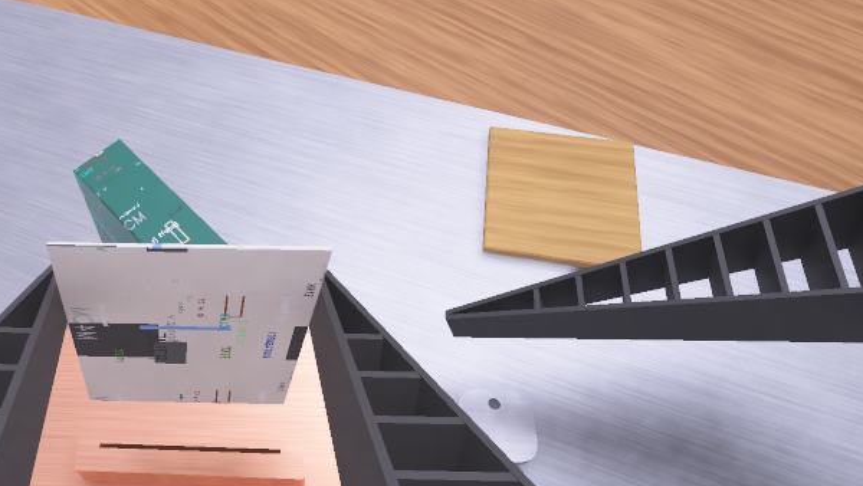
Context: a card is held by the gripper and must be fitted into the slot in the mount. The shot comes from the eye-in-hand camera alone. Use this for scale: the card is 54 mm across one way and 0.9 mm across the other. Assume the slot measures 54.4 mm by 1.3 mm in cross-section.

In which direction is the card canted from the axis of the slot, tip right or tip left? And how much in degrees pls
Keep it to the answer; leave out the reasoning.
Left, 7°
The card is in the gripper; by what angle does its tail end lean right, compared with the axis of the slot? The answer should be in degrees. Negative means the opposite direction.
7
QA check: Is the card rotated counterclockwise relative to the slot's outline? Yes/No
Yes
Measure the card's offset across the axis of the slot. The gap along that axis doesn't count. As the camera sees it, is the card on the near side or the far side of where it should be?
the far side
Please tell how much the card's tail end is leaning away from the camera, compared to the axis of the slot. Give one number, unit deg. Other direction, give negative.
-3
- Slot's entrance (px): (188, 448)
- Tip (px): (186, 401)
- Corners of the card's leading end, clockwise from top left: (95, 397), (278, 401), (278, 404), (95, 400)
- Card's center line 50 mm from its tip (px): (187, 325)
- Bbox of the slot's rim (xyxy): [102, 443, 276, 453]
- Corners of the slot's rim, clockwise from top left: (103, 443), (276, 449), (276, 453), (102, 447)
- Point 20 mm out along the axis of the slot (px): (179, 426)
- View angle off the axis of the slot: 18°
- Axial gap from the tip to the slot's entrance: 22 mm
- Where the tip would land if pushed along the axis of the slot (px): (195, 427)
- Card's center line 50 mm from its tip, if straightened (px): (159, 323)
